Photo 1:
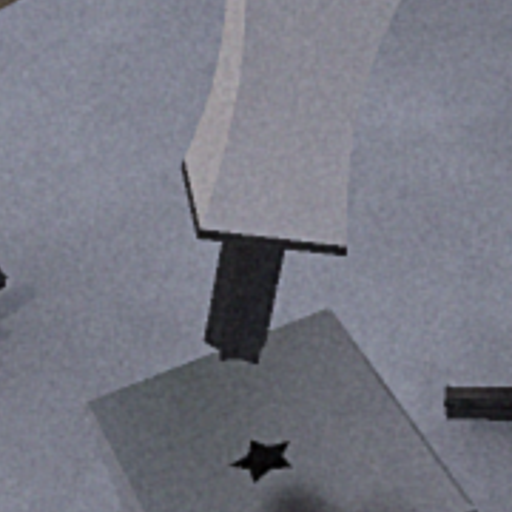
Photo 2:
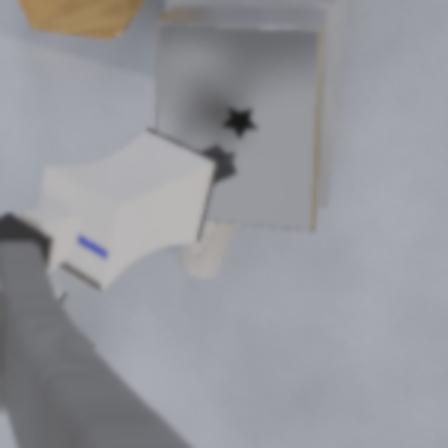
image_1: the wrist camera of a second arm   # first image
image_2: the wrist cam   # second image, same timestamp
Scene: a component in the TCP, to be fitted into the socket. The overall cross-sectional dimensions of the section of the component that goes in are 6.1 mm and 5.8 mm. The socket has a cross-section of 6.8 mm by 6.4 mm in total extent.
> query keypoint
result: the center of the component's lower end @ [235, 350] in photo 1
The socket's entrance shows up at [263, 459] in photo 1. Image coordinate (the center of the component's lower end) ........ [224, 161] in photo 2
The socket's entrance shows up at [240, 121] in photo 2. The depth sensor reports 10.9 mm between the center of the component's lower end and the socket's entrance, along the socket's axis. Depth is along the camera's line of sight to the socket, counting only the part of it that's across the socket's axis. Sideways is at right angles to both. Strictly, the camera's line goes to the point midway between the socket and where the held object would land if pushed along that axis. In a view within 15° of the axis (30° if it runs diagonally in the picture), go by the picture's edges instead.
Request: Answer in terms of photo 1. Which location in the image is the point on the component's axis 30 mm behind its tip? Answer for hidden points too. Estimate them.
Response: [290, 68]
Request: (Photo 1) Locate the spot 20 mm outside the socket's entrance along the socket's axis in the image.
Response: [215, 305]
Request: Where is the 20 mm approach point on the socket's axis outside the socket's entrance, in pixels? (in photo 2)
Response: [226, 153]
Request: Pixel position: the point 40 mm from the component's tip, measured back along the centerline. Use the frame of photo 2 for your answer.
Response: [80, 226]
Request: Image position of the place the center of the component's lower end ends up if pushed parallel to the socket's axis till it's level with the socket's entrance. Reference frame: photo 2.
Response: [232, 143]
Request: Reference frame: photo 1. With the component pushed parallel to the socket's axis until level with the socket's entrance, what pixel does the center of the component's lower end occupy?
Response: [260, 431]
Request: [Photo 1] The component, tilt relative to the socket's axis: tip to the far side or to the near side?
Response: near side
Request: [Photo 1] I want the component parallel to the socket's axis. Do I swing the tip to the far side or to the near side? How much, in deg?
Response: far side, 5°
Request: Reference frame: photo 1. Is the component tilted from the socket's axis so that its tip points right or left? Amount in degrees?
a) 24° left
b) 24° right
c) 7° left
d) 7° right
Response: a
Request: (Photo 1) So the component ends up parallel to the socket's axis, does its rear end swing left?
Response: yes
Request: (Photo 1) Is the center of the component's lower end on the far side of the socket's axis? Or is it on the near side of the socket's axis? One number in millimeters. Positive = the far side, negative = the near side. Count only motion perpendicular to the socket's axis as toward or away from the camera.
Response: +4.4
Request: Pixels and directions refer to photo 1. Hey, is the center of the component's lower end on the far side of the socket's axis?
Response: yes
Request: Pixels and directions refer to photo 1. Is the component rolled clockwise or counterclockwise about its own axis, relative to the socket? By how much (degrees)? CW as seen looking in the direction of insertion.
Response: clockwise, 13°
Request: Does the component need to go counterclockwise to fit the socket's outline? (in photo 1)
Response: Yes
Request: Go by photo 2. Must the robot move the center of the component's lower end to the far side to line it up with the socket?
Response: no
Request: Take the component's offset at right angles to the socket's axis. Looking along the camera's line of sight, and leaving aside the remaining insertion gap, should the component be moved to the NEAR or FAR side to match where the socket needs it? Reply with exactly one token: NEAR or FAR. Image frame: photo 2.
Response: NEAR
